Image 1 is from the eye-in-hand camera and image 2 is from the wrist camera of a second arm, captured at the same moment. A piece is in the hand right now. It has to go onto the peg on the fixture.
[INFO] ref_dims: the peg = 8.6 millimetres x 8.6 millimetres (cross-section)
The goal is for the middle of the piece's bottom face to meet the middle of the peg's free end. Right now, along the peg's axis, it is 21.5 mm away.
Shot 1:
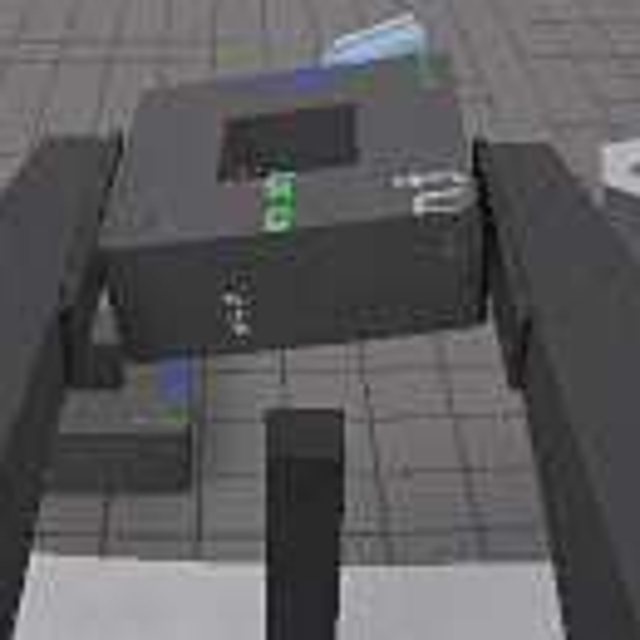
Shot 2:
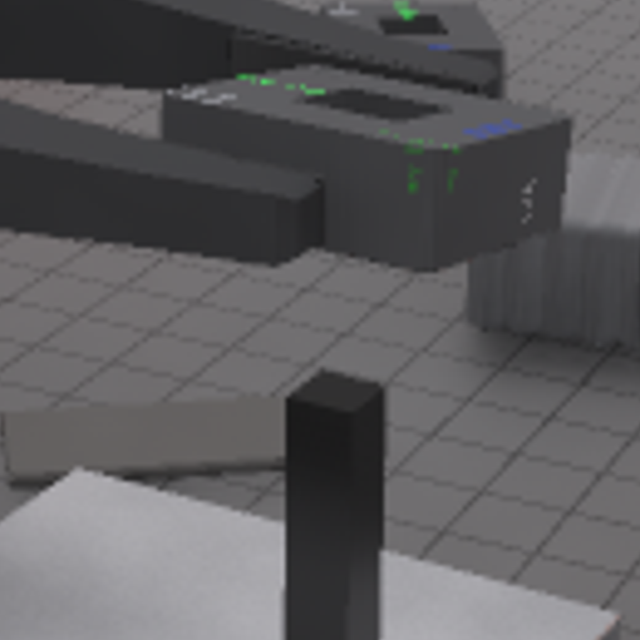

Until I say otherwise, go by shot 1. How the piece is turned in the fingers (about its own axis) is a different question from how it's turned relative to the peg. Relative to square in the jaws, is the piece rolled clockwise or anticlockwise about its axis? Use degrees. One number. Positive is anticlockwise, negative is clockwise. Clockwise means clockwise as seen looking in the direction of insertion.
-1
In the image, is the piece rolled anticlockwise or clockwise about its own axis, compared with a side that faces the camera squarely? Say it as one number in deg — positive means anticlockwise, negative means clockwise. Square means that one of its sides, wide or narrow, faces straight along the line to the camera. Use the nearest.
-7
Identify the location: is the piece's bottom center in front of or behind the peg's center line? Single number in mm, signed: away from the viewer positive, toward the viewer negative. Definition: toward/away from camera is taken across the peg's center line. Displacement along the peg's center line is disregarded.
2.9
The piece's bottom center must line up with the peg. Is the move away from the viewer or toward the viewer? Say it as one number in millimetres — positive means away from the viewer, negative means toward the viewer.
-2.9
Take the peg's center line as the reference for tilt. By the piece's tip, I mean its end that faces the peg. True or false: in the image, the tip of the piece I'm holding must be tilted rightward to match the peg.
False
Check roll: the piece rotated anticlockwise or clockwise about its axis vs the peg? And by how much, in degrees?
clockwise, 1°
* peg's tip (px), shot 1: (305, 432)
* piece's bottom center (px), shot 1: (308, 251)
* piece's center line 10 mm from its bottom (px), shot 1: (293, 167)
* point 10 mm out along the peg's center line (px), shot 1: (307, 359)
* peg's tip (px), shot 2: (336, 391)
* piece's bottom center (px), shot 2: (363, 220)
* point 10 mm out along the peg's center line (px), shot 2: (338, 311)
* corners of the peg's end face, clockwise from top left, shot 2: (285, 396), (321, 369), (387, 385), (352, 413)
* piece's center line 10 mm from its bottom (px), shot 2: (371, 131)
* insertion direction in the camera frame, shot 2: [-0.06, 0.89, 0.45]
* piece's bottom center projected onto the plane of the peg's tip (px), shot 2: (359, 396)
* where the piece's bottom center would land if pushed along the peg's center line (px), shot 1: (305, 416)
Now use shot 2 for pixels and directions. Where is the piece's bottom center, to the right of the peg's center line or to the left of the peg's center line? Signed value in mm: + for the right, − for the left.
2.6
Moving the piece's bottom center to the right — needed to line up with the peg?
no
